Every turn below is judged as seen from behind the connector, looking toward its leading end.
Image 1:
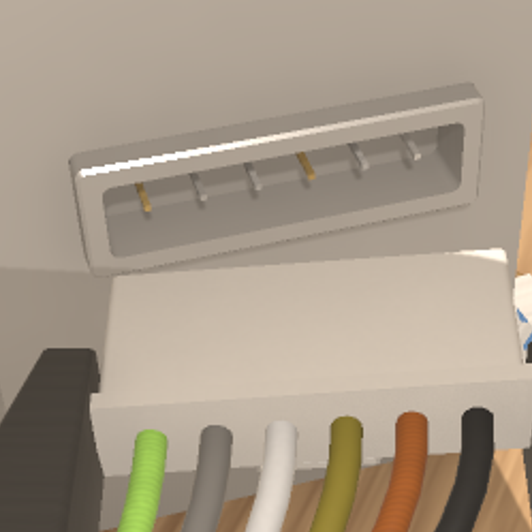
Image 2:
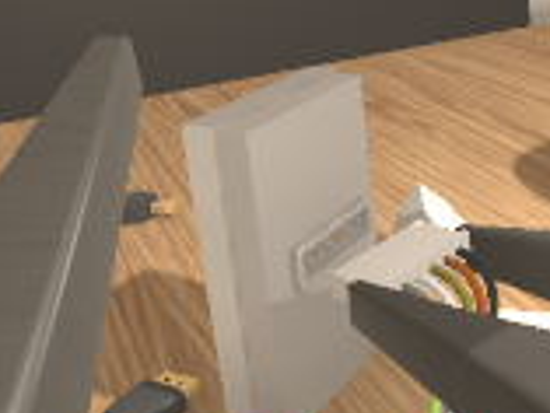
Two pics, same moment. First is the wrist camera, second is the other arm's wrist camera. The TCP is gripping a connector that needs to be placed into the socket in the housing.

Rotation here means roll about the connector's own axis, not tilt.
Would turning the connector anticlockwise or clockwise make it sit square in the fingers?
clockwise
